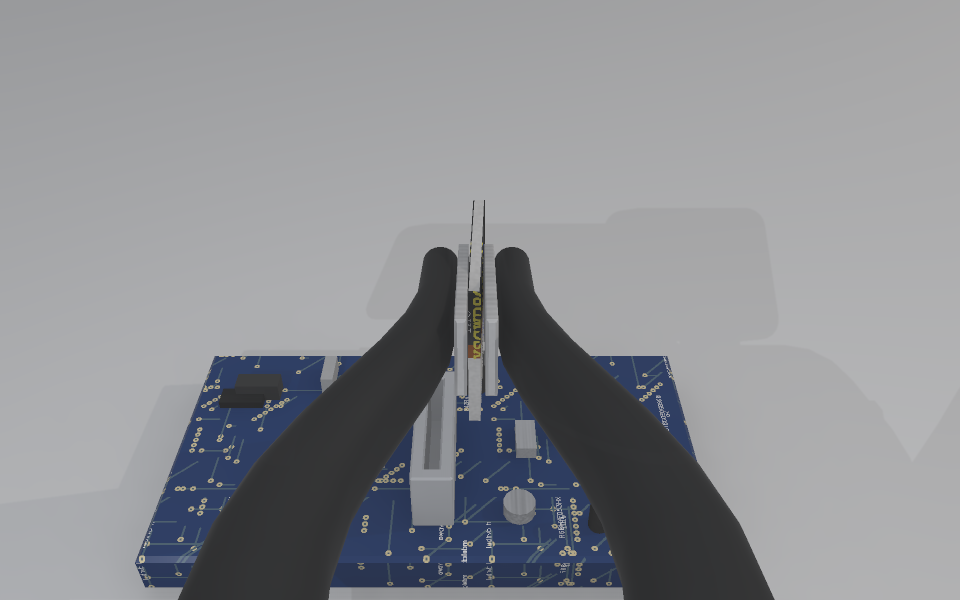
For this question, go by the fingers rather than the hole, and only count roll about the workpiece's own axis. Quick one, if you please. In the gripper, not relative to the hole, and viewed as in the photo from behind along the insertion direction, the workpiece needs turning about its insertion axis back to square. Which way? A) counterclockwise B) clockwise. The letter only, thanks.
A
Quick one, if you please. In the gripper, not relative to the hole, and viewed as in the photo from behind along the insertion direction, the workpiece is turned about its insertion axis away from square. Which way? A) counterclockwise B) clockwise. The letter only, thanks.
B
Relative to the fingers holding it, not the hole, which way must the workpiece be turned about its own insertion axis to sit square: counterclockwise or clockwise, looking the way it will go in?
Counterclockwise
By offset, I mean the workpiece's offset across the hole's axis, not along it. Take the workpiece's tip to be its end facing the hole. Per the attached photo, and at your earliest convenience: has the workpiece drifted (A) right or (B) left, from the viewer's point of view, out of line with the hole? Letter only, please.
A
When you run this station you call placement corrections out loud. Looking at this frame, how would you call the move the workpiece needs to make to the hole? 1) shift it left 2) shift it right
1
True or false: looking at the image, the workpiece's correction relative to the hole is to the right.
False
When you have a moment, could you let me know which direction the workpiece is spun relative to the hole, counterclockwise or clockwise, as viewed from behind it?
Clockwise
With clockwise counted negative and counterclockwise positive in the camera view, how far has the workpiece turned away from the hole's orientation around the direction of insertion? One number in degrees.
-2°
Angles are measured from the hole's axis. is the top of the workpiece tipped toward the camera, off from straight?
yes
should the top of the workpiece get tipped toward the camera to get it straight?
no
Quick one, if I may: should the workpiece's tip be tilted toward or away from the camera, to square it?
Toward
